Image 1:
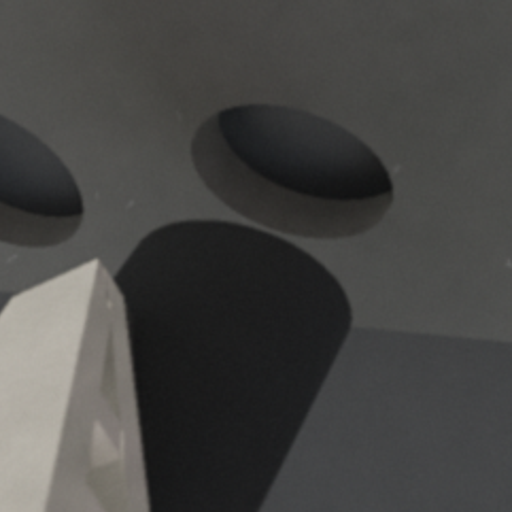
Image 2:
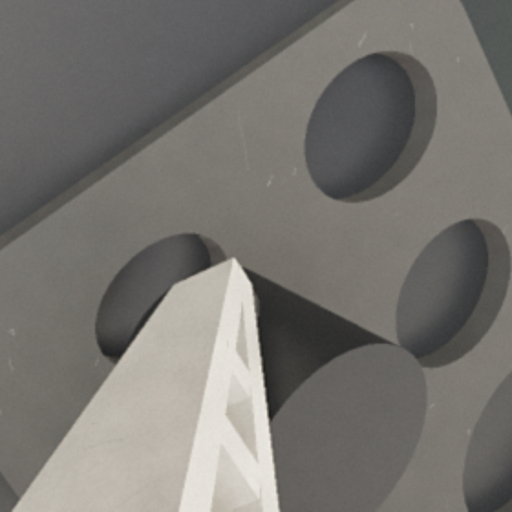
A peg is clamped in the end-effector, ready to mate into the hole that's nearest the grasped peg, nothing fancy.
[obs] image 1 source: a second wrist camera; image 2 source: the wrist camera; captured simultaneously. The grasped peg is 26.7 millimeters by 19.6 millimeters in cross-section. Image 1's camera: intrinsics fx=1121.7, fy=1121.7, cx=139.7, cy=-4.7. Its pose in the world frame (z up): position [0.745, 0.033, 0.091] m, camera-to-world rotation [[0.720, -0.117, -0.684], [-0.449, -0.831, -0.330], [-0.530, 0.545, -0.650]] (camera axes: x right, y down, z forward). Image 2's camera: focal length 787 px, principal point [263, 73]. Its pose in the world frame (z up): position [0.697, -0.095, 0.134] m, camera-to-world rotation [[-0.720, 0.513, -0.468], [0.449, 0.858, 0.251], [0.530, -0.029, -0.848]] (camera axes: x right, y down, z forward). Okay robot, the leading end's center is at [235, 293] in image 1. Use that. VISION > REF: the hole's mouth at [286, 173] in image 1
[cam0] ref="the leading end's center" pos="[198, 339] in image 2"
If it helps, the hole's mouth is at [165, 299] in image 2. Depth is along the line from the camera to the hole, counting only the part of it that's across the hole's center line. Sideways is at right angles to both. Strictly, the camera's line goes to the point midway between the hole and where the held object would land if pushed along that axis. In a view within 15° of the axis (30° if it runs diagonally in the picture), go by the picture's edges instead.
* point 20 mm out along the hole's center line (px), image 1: [201, 296]
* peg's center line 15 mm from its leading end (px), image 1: [165, 404]
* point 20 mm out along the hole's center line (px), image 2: [221, 327]
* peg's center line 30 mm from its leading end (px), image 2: [305, 421]
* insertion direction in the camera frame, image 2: [-0.53, 0.03, 0.85]
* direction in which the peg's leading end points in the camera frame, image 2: [-0.49, -0.03, 0.87]
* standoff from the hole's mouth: 18.8 mm
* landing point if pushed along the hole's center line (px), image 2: [148, 311]
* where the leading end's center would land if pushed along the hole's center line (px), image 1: [312, 175]
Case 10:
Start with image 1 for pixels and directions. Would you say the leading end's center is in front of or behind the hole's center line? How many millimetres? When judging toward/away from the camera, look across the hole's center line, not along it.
in front, 2.5 mm
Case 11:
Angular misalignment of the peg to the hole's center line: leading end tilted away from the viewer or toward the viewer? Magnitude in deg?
away, 4 degrees
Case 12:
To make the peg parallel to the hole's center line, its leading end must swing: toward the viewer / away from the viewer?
toward
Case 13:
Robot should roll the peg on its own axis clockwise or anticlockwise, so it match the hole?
clockwise
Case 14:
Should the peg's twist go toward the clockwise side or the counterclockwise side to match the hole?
clockwise
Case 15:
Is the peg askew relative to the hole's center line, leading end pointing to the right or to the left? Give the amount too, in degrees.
left, 1 degree
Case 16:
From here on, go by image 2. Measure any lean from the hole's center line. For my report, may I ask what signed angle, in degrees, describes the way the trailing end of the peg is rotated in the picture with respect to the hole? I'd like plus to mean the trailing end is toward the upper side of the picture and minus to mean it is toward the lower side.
-4°
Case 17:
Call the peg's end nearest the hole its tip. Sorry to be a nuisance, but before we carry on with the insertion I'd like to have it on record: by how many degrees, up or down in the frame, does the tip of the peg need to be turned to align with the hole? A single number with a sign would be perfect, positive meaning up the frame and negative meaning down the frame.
-4°
